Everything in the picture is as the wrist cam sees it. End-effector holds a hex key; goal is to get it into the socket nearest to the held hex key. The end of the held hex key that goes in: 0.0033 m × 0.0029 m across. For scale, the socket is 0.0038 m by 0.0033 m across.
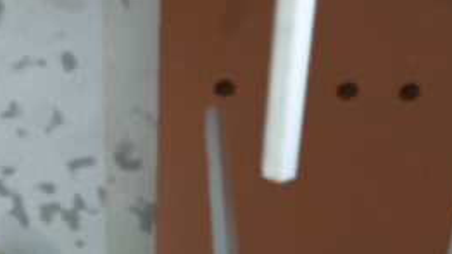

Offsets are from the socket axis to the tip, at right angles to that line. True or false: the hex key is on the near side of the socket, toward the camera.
True
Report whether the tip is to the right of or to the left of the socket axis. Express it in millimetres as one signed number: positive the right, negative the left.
-2.0
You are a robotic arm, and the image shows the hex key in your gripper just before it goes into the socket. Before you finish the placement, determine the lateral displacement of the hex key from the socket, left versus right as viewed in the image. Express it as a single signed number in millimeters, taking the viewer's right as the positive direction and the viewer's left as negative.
-2.0 mm
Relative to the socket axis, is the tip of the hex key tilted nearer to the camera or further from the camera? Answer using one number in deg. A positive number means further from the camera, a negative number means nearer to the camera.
-2
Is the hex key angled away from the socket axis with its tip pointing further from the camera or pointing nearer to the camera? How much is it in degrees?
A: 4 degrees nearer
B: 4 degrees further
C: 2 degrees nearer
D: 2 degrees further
C
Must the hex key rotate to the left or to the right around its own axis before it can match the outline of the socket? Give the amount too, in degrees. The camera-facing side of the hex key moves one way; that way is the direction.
Left, 1 degree
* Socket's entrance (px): (224, 89)
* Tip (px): (214, 113)
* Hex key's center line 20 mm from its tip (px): (221, 197)
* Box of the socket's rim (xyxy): [214, 80, 235, 98]
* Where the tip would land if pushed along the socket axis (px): (211, 80)
